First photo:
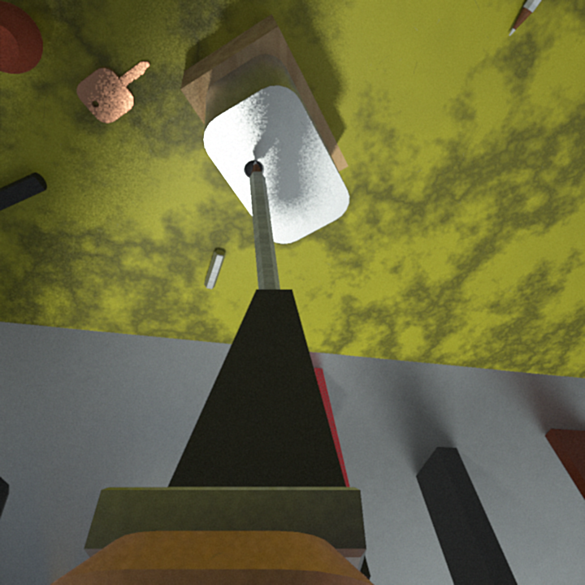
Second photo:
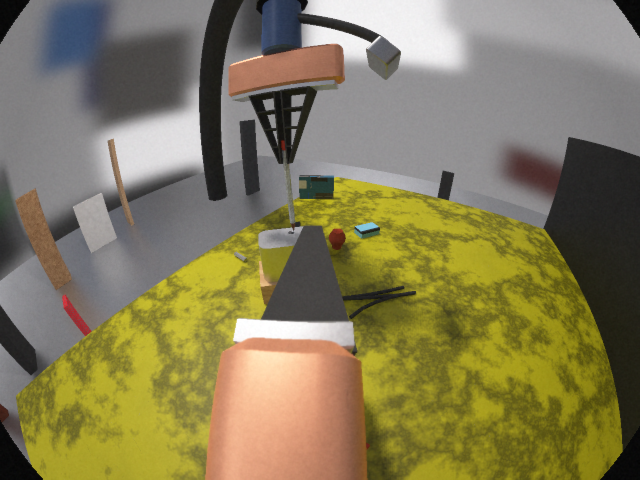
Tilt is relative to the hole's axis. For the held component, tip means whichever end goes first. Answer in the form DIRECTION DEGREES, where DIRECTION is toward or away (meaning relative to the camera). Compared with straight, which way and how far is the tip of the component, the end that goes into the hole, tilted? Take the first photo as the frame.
toward 4
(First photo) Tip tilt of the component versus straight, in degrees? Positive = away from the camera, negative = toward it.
-4°
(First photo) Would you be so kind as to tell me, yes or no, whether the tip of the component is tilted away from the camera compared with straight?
No
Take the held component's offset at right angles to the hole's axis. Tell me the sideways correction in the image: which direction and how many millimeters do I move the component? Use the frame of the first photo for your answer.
Left, 1.3 mm
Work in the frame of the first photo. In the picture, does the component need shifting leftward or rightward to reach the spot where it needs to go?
It needs shifting leftward.
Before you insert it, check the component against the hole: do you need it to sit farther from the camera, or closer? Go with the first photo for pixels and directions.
Farther
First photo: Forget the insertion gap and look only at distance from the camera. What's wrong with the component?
Too close to the camera.
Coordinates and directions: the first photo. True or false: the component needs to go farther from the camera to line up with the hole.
True
